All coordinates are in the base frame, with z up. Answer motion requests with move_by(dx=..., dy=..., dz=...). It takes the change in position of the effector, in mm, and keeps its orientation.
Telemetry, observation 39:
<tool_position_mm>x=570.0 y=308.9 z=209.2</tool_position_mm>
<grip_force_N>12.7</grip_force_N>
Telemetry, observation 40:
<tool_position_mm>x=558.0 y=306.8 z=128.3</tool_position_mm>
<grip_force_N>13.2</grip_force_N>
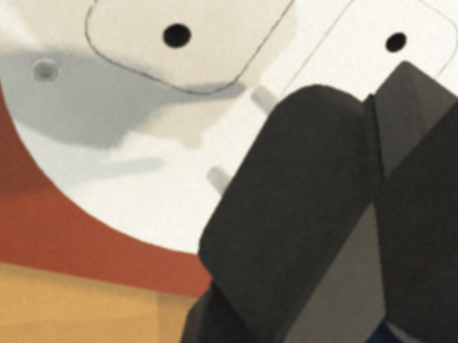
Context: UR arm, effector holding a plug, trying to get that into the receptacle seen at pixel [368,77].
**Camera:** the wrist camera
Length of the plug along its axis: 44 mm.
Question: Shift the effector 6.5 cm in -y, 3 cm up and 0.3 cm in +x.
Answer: move_by(dx=3.0, dy=-65.0, dz=30.0)
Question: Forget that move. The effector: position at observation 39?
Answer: x=570.0 y=308.9 z=209.2
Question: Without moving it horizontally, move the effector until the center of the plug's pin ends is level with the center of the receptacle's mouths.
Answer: move_by(dx=0.0, dy=0.0, dz=-3.7)
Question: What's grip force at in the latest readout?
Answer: 13.2 N
